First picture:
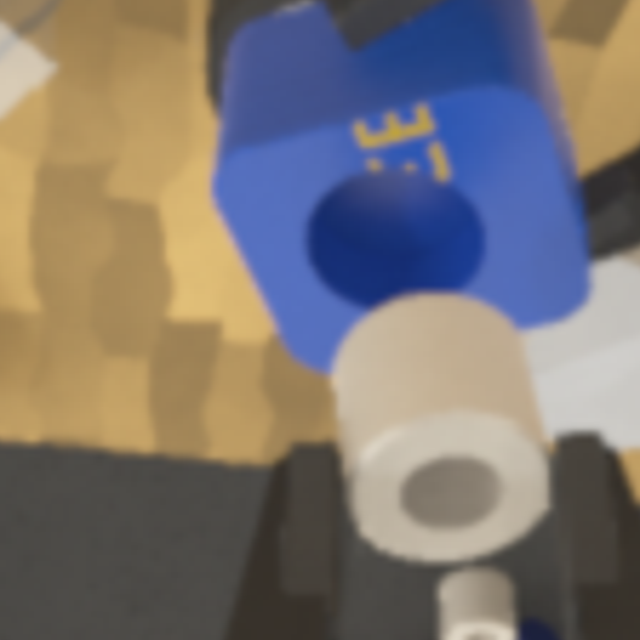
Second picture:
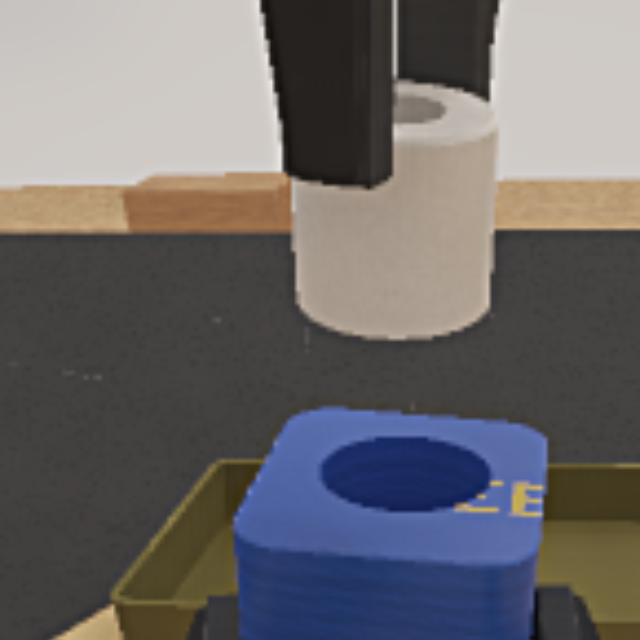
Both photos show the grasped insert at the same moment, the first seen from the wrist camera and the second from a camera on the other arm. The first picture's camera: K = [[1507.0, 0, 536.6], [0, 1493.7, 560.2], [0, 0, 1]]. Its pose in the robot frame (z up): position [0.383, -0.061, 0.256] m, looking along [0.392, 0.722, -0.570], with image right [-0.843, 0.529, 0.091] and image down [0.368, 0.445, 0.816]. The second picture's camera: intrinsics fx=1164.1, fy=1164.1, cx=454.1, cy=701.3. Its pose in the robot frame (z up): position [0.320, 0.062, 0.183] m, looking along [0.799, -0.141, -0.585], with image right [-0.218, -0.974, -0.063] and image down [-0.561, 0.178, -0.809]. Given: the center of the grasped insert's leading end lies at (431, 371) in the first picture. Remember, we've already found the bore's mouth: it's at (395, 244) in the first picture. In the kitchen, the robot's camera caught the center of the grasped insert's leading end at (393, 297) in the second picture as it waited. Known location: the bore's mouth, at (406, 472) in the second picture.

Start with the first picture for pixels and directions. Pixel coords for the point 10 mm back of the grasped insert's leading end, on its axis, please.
(441, 432)
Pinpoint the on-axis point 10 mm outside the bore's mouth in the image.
(396, 297)
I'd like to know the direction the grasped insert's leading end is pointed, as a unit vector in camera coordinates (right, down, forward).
[-0.15, -0.73, 0.67]
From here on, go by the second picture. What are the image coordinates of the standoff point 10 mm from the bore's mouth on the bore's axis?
(407, 394)
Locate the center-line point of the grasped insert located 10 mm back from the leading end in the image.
(393, 204)
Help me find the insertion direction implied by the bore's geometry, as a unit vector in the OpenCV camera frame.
[-0.04, 0.80, 0.59]
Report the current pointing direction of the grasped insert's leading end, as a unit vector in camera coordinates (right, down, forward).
[-0.04, 0.75, 0.67]
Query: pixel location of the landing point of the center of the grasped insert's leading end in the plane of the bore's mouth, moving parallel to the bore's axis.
(391, 483)
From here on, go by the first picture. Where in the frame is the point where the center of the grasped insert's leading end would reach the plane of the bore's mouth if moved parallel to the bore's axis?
(427, 245)
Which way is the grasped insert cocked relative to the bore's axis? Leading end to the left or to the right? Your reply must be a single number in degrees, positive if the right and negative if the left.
-5
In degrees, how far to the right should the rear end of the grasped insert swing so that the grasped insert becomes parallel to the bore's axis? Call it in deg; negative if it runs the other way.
-5
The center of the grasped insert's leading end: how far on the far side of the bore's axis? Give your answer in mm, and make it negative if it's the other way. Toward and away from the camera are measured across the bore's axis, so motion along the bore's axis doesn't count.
0.2
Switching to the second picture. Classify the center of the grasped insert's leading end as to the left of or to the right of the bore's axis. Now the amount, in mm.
1.8 mm left
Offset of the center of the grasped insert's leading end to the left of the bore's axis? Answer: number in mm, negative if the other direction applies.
1.8
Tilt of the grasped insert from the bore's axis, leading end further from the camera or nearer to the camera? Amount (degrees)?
5° further
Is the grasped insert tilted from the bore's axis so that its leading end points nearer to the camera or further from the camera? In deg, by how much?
5° further
